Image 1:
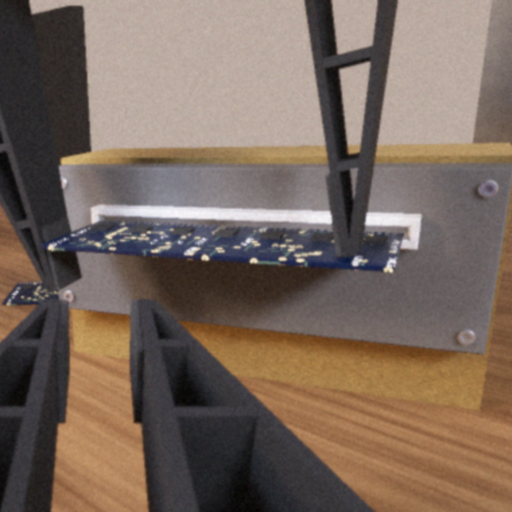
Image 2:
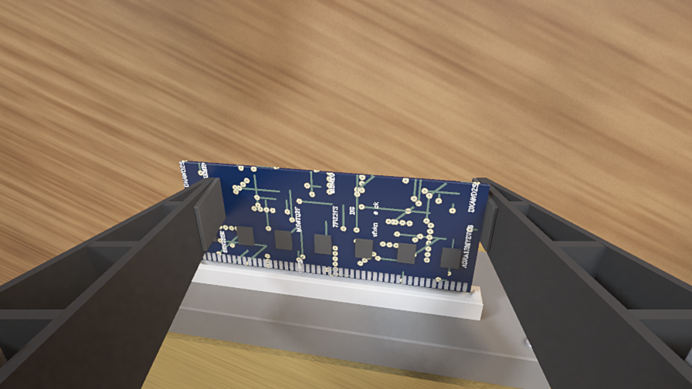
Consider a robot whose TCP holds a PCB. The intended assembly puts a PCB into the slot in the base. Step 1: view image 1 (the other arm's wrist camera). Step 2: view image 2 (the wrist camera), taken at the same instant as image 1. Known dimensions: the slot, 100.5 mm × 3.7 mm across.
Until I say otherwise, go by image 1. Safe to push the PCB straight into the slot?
Yes. It's lined up and straight, so slide it straight in.

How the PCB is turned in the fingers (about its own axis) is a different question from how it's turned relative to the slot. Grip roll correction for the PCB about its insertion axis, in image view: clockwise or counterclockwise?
counterclockwise
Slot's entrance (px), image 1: [236, 226]
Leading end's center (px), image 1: [236, 228]
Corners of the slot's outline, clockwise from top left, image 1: [99, 215], [406, 227], [405, 240], [99, 226]
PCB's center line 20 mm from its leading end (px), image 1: [217, 241]
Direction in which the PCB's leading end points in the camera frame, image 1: [0.45, -0.32, 0.83]
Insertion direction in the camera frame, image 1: [0.45, -0.32, 0.83]
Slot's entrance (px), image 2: [326, 275]
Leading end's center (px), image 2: [327, 274]
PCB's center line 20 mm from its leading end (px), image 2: [325, 226]
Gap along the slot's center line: 0.3 mm
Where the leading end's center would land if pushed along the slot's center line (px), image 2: [327, 274]
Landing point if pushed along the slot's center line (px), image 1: [236, 228]

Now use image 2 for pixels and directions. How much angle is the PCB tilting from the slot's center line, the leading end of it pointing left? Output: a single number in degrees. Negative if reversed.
-0.1

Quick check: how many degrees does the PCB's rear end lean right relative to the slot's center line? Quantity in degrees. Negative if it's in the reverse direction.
-0.1
